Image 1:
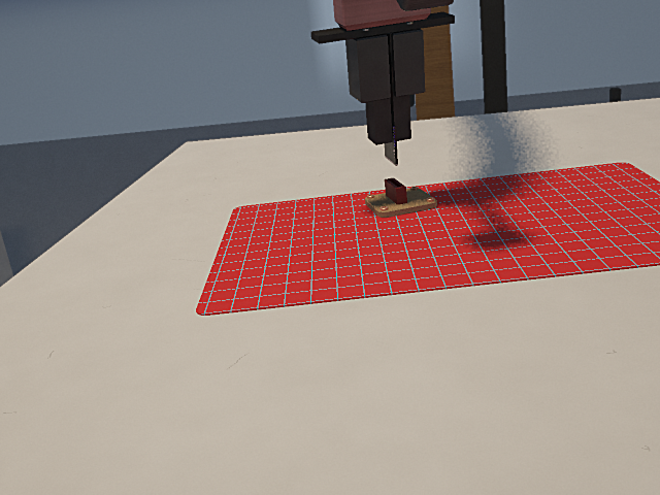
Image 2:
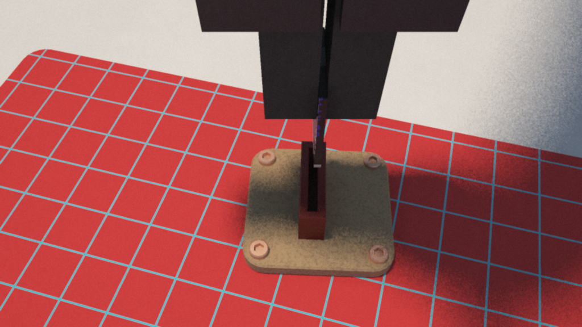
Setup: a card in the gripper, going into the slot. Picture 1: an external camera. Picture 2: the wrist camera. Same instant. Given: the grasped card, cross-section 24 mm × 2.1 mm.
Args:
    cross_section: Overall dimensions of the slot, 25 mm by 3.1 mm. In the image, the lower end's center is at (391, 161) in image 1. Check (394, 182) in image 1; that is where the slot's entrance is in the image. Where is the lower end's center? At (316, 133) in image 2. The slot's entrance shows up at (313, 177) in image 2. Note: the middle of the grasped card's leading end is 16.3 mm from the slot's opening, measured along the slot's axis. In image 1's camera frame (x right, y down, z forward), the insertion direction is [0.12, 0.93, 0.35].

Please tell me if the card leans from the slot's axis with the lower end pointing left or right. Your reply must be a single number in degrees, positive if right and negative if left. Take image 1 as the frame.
-2
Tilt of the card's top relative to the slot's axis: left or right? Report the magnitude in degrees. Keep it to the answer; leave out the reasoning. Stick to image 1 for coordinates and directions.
2° right
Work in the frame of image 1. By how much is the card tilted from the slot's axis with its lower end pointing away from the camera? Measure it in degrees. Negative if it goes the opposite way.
5
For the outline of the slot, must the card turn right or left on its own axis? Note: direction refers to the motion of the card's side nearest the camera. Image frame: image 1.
Left
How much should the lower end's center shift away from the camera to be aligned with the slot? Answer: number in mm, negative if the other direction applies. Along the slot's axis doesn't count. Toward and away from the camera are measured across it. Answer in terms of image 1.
-4.7
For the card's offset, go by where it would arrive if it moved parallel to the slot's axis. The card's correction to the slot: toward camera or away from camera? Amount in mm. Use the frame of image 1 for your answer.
Toward camera, 4.7 mm.
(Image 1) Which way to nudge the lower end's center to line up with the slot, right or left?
Right
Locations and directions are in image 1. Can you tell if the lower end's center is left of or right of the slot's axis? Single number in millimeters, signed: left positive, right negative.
1.2
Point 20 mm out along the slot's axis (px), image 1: (392, 158)
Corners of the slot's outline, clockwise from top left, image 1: (388, 179), (391, 178), (401, 186), (398, 186)
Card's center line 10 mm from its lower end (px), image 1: (390, 149)
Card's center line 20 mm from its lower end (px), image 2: (319, 91)
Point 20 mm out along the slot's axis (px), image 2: (315, 138)
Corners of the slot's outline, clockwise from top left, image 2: (309, 146), (318, 146), (317, 210), (307, 210)
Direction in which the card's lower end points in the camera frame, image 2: [-0.01, 0.52, 0.85]
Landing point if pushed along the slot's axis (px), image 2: (314, 165)
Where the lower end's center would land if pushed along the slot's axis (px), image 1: (393, 181)
